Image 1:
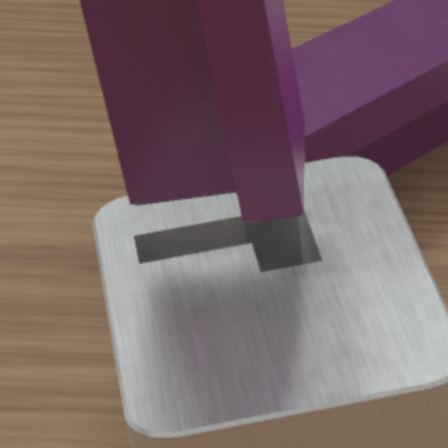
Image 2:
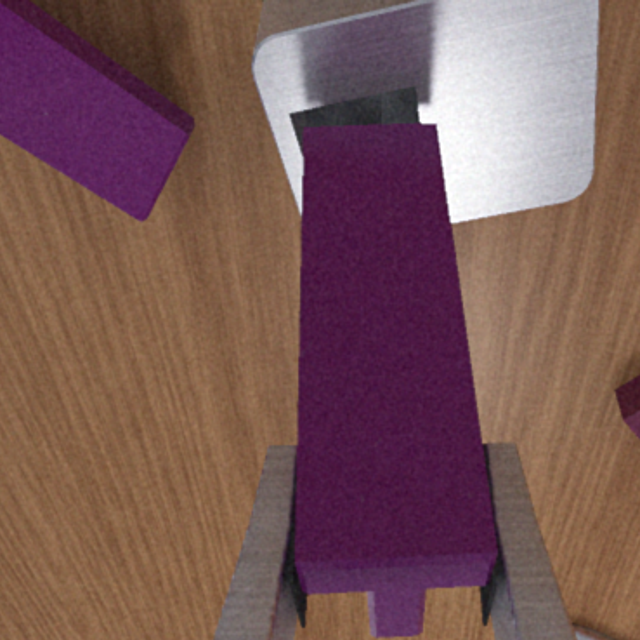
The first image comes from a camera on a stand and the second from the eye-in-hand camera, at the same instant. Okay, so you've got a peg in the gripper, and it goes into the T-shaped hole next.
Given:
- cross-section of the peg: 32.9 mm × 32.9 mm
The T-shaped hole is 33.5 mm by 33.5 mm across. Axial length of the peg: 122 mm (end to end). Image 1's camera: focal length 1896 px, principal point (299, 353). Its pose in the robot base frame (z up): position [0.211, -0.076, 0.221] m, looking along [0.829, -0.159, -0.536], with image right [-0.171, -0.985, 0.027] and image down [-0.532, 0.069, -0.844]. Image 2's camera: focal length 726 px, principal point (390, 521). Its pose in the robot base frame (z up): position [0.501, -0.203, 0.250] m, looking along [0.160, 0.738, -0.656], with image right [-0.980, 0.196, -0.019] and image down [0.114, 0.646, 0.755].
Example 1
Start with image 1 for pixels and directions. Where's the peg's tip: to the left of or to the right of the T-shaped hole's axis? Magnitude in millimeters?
right, 0.9 mm
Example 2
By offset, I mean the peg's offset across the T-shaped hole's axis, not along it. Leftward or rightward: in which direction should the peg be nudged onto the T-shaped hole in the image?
Leftward
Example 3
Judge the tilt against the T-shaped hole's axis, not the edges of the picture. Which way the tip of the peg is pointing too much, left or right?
It points too much to the right.
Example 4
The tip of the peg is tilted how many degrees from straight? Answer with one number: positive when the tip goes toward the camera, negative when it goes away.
-2°
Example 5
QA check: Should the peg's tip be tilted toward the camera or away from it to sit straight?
The tip should be tilted 2° toward the camera.
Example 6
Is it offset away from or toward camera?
Toward
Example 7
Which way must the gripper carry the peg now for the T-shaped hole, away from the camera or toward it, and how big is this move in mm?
Away from the camera, 2.1 mm.
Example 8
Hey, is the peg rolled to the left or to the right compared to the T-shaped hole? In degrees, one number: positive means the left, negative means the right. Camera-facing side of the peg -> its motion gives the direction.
11
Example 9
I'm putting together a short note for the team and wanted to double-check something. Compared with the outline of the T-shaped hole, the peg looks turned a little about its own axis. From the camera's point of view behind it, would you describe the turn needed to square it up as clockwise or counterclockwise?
Counterclockwise
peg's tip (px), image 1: (219, 183)
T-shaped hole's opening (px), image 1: (221, 233)
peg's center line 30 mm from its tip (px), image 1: (188, 40)
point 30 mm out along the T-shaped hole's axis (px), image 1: (200, 92)
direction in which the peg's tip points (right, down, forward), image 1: [0.16, 0.80, 0.58]
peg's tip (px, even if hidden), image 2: (372, 182)
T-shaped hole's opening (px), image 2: (365, 161)
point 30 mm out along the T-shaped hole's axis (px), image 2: (364, 228)
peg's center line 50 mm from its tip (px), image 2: (380, 318)
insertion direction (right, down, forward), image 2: [-0.01, -0.84, 0.55]
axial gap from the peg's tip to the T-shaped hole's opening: 11.9 mm
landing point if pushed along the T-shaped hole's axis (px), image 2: (372, 157)
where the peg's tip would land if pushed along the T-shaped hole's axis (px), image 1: (227, 238)
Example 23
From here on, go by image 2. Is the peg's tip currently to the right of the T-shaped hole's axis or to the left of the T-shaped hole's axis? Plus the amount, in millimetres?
right, 1.9 mm
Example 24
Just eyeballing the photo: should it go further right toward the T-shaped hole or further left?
It should go further left.
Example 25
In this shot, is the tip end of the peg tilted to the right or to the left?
It's tilted to the left.
